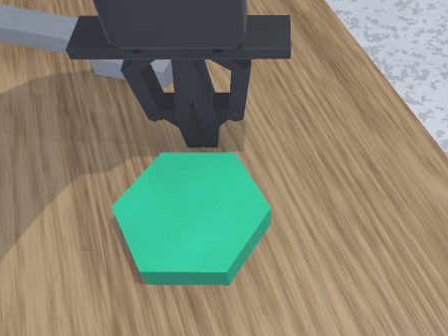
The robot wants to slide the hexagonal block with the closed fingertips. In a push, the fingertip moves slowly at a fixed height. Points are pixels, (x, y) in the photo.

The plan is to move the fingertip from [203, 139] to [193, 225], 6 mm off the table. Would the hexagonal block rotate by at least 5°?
No.
